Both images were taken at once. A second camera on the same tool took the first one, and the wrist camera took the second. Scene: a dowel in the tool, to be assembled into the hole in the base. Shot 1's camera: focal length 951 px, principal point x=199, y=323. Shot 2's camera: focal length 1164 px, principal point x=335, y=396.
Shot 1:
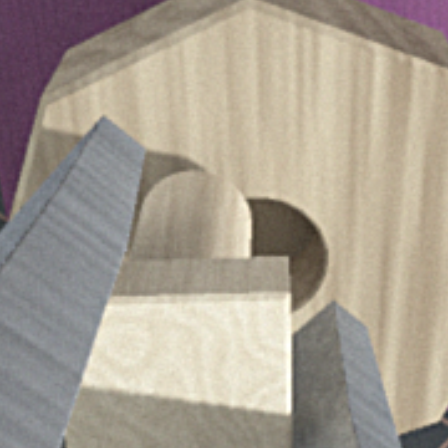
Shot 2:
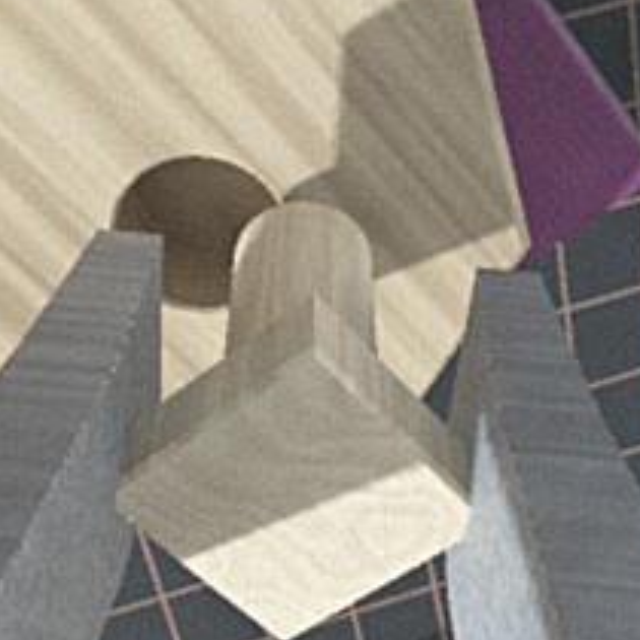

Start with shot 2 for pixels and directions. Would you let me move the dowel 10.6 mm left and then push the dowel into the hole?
Yes. It's already straight, so go ahead.

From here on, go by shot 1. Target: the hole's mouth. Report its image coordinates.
x=256, y=261

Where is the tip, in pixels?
x=196, y=217

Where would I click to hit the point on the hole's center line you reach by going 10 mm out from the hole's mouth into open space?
x=257, y=300

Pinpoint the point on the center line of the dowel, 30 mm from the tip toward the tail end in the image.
x=179, y=348

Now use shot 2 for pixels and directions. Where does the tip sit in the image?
x=303, y=255

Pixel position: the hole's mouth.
x=201, y=237

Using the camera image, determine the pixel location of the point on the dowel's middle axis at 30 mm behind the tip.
x=299, y=441

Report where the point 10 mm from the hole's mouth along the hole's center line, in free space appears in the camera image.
x=191, y=288

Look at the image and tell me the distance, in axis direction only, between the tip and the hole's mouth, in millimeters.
1.9 mm

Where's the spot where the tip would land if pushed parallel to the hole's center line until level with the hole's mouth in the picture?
x=303, y=246

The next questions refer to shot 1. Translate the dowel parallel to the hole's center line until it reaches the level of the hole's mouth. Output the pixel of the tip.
x=196, y=210
